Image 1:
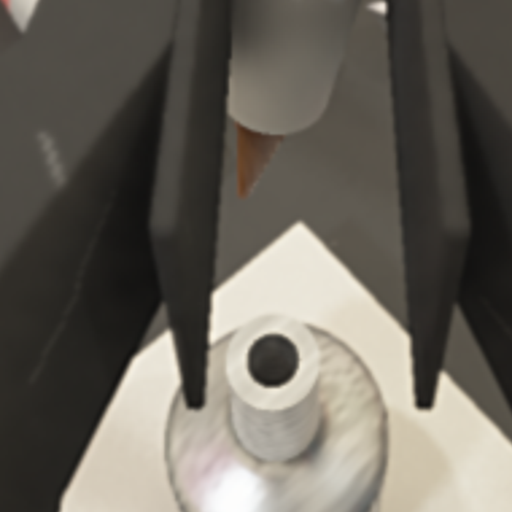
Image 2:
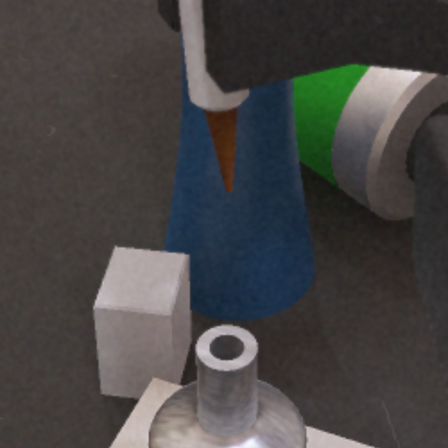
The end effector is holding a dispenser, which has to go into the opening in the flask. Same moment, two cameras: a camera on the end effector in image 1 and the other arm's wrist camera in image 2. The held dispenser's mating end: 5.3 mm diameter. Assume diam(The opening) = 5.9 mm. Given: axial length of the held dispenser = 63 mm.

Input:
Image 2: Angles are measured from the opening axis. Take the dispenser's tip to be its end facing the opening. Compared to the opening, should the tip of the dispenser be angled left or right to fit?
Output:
Left.
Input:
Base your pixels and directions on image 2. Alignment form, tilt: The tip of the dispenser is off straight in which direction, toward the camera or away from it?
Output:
The tip is off straight by 9° toward the camera.
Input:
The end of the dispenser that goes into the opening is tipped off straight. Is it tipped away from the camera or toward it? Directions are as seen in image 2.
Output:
toward
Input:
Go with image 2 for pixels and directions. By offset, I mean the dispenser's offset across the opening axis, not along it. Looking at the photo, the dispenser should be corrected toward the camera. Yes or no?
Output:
No
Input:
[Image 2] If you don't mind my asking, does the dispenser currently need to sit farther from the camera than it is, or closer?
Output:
farther
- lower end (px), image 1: (243, 193)
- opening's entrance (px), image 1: (272, 360)
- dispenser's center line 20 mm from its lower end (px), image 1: (280, 53)
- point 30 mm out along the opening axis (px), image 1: (264, 225)
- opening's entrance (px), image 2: (226, 347)
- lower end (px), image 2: (229, 190)
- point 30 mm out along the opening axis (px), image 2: (225, 210)
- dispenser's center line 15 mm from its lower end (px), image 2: (220, 101)
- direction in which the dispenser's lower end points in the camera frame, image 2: [0.07, 0.90, 0.43]
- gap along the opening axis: 35.3 mm
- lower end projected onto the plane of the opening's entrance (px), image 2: (230, 354)
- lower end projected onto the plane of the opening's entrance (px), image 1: (257, 358)
